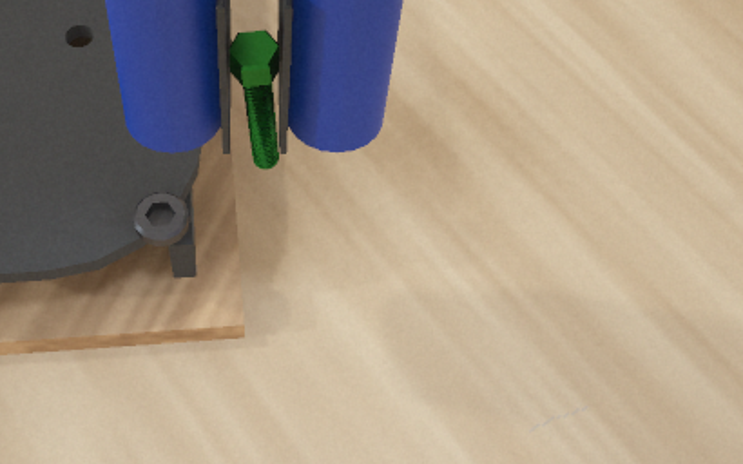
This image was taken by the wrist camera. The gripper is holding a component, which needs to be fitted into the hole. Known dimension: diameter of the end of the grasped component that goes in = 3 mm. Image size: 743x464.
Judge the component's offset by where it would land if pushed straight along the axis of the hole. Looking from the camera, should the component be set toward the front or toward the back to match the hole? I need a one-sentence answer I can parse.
It should be set toward the back.
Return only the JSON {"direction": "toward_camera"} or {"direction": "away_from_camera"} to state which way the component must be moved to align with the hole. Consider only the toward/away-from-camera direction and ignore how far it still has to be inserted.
{"direction": "away_from_camera"}
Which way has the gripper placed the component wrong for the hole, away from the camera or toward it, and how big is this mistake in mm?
Toward the camera, 30.2 mm.
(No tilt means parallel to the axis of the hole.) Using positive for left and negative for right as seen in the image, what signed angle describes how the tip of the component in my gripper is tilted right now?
-4°
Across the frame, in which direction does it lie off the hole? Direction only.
right
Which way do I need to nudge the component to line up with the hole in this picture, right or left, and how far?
Left, 20.5 mm
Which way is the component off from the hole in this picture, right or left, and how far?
Right, 20.5 mm
